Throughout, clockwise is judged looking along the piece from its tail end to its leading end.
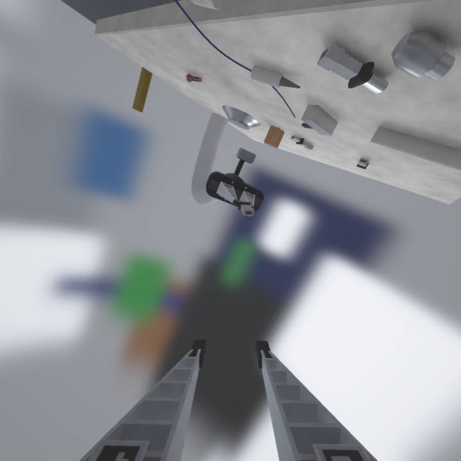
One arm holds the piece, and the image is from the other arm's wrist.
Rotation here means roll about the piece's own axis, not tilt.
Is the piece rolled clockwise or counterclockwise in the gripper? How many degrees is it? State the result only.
17° clockwise

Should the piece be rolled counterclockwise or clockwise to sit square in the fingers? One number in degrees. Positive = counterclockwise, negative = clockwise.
17
